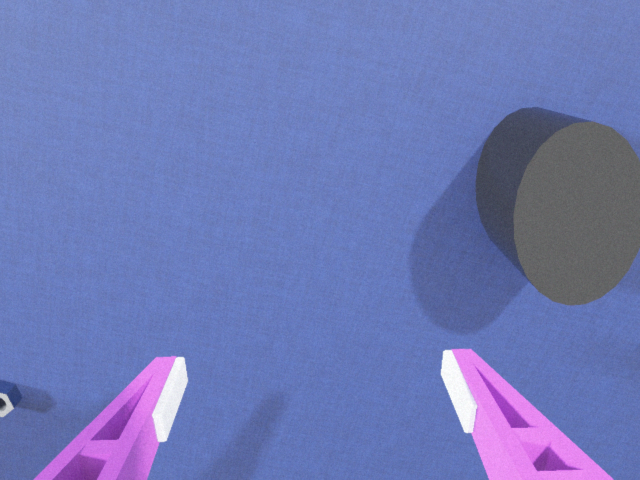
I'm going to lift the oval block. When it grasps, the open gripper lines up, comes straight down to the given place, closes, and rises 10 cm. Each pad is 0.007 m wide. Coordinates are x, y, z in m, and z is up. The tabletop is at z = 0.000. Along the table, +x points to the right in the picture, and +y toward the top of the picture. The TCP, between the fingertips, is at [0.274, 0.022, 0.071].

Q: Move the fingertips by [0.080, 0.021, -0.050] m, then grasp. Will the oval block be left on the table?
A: No.

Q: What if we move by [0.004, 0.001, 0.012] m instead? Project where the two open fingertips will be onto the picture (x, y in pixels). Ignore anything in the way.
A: [189, 399] and [475, 391]

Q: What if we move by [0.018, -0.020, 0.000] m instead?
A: [266, 433] and [503, 426]

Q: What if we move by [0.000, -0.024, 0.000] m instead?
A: [197, 444] and [432, 437]

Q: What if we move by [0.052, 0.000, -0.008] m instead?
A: [401, 344] and [635, 338]

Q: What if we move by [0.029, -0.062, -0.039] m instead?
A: [311, 436] and [474, 431]

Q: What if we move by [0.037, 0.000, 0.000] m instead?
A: [346, 366] and [598, 359]
